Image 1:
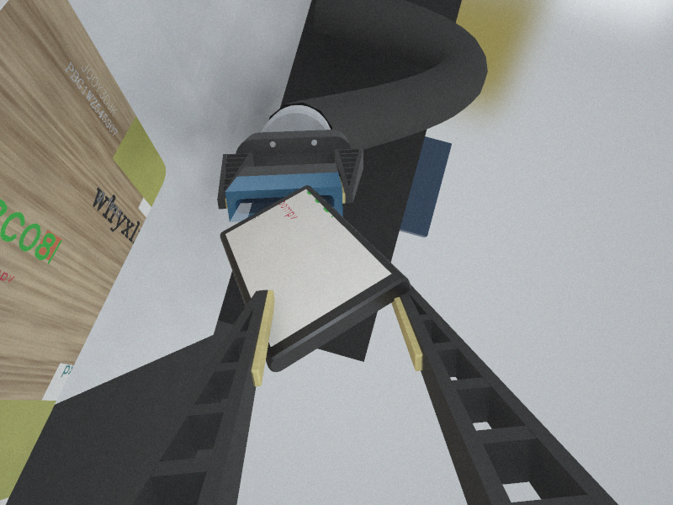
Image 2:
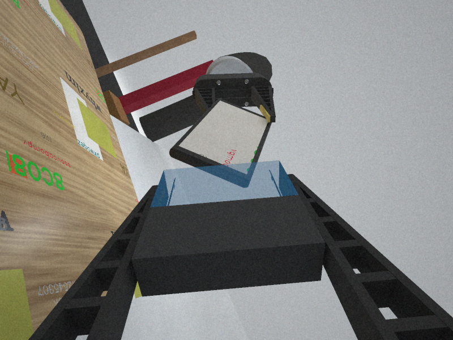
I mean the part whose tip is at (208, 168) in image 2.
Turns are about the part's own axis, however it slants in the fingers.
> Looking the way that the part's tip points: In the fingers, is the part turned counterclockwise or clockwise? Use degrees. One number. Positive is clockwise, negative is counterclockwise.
-18

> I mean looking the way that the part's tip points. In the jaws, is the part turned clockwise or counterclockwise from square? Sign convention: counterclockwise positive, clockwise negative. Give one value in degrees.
18
